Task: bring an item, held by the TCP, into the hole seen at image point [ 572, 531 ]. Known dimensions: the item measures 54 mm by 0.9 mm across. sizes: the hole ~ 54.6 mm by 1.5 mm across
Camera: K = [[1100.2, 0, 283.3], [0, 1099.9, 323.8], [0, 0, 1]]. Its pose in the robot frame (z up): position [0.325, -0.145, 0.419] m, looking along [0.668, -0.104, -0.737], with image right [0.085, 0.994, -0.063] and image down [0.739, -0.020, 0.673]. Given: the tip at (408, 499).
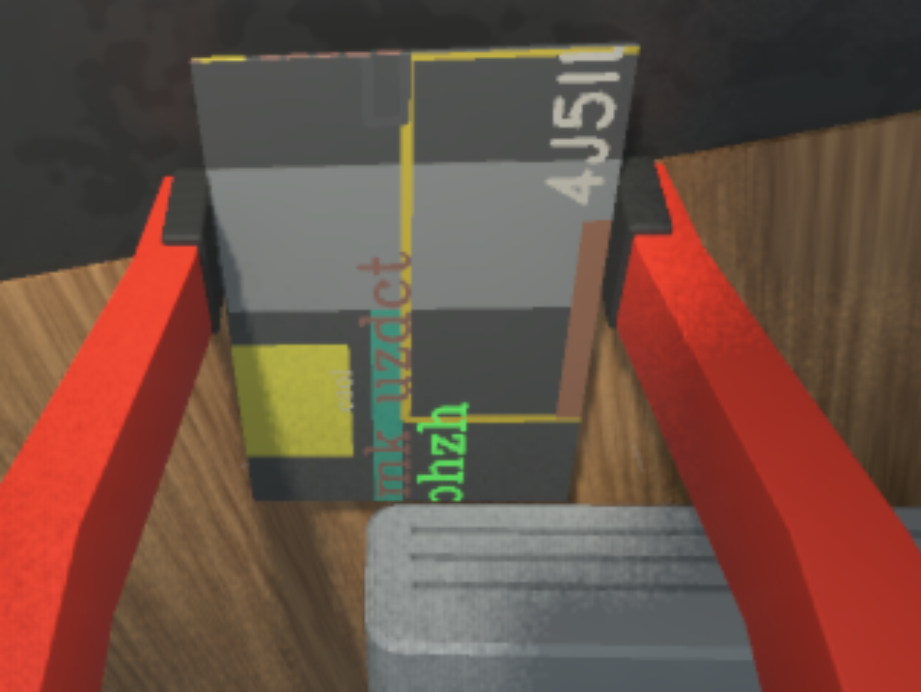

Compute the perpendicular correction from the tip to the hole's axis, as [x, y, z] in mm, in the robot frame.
[0.4, 27.7, 4.5]
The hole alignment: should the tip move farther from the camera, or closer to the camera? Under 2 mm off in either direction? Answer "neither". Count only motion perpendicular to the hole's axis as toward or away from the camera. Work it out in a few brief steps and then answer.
Tip at (408, 499), hole at (572, 531)
Gap along the axis ≈ 2.7 mm
Pushed straight in, it lands at (408, 509)
Its miss has a component of 2.8 px farther from the camera
Scale that way ≈ 4.63 px/mm
Offset = 2.8 / 4.63 = 0.6 mm
So: neither
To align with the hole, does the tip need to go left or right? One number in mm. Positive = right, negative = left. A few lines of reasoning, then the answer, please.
Tip at (408, 499), hole at (572, 531)
Gap along the axis ≈ 2.7 mm
Pushed straight in, it lands at (408, 509)
Its miss has a component of 166.1 px left
Scale that way ≈ 5.92 px/mm
Offset = 166.1 / 5.92 = 28.1 mm
So: +28.1
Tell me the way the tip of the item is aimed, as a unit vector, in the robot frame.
[1.00, -0.01, 0.00]
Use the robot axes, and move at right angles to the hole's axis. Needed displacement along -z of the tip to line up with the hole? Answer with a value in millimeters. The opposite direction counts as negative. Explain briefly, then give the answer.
Move right ≈ 28.1 mm, along [0.01, 0.99, 0.14]
Move farther from the camera ≈ -0.6 mm, along [0.00, 0.14, -0.99]
z: 28.1 × 0.14 + -0.6 × -0.99 = 4.5 mm
So: -4.5
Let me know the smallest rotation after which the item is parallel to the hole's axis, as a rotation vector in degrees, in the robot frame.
[0, 0, 0]
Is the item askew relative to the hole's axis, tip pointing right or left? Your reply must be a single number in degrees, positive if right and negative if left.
0
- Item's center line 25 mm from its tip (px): (408, 400)
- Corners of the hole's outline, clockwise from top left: (415, 527), (733, 529), (735, 536), (415, 534)
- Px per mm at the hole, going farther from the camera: 4.7
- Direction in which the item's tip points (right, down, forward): [0.07, 0.74, 0.67]
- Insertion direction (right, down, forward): [0.07, 0.74, 0.67]
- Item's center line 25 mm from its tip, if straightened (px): (408, 400)
